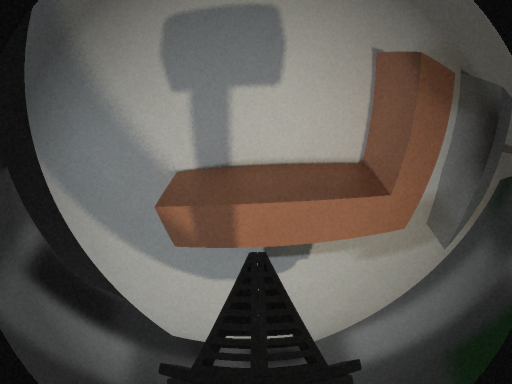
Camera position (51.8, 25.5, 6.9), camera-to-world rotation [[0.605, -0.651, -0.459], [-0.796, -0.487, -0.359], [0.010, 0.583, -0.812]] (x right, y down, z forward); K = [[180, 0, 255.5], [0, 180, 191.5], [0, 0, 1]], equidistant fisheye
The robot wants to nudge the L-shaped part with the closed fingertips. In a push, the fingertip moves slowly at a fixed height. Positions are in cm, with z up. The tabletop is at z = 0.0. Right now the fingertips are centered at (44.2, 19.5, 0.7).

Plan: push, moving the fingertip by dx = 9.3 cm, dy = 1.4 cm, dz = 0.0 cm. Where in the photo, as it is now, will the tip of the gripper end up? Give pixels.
(371, 128)

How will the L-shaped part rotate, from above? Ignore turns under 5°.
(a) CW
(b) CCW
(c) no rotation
c
